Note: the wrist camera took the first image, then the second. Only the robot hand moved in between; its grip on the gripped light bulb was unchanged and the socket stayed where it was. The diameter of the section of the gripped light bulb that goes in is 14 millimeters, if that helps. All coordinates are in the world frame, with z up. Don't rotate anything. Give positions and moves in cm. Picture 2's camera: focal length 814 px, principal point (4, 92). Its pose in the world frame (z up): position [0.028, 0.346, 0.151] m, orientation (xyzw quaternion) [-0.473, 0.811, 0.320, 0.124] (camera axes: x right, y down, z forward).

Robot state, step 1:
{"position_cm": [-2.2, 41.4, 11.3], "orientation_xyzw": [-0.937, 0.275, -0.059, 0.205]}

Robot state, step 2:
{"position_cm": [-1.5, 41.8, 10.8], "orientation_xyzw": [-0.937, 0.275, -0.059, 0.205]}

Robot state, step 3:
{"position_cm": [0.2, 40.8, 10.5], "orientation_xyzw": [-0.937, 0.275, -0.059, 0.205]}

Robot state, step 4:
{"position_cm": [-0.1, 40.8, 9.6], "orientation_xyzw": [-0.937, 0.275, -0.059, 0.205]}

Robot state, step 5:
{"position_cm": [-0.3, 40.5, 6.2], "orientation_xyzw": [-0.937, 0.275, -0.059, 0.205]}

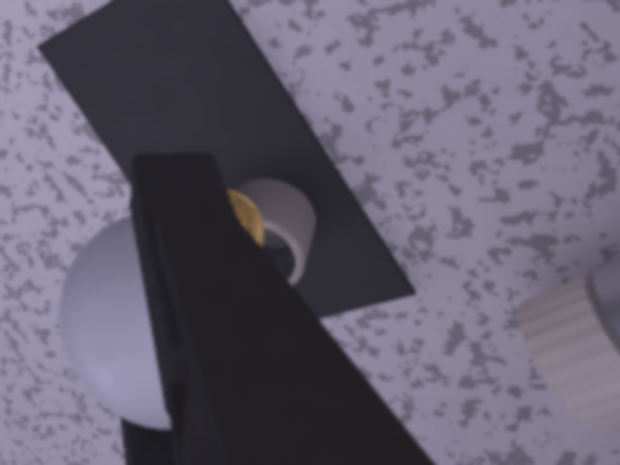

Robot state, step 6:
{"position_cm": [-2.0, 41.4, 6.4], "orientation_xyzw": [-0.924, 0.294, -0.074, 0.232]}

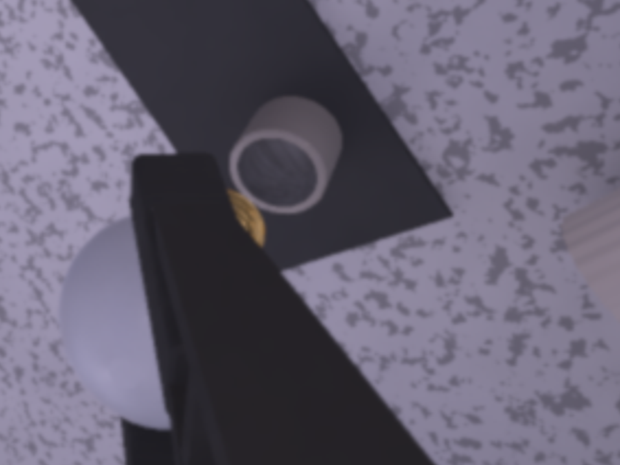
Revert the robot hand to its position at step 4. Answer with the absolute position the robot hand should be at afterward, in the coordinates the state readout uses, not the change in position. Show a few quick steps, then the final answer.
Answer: Now at [-2.0, 41.4, 6.4]
Move by [1.9, -0.6, 3.2]
x: -2.0 + 1.9 = -0.1
y: 41.4 - 0.6 = 40.8
z: 6.4 + 3.2 = 9.6
=> [-0.1, 40.8, 9.6]
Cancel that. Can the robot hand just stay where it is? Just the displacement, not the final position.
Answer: [0.0, 0.0, 0.0]
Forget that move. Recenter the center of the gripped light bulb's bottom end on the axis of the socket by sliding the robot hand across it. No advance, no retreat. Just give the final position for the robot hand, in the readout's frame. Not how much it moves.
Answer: [-2.2, 41.1, 6.4]
